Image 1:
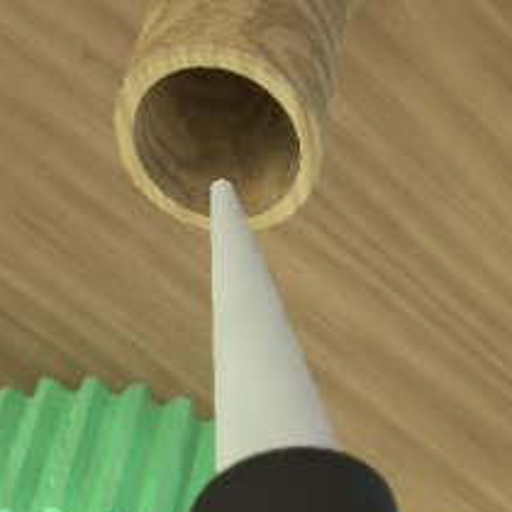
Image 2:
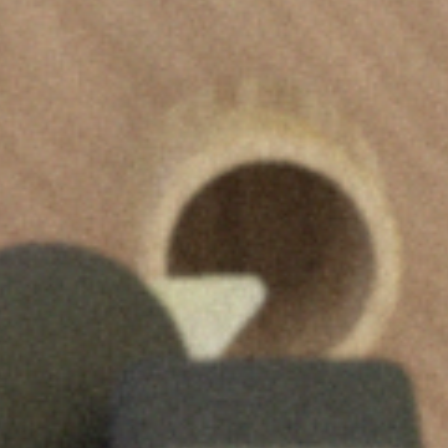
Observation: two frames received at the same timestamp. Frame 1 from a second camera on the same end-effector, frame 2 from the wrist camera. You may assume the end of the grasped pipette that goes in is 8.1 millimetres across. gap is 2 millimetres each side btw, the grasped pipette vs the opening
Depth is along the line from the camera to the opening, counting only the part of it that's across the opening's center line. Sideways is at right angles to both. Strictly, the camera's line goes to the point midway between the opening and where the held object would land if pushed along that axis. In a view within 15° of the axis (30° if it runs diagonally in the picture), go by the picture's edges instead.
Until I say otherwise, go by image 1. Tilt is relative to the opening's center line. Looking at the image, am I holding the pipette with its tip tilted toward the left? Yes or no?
Yes

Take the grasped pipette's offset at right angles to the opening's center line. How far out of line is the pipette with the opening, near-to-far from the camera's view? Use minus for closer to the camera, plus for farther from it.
-1 mm

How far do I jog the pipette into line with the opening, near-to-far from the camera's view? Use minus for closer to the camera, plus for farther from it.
+1 mm

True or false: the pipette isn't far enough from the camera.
True

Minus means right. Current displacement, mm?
-1 mm

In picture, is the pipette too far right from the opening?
Yes

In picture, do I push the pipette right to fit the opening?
No
